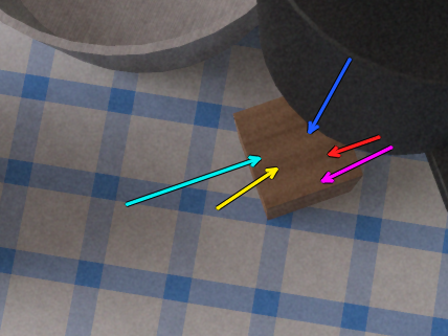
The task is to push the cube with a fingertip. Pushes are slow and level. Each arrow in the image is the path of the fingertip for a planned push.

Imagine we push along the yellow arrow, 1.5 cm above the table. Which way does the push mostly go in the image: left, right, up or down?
right

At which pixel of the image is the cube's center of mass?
[296, 155]

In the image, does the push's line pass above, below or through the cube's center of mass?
Through it

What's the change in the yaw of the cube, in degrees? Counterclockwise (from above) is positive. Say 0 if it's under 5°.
0
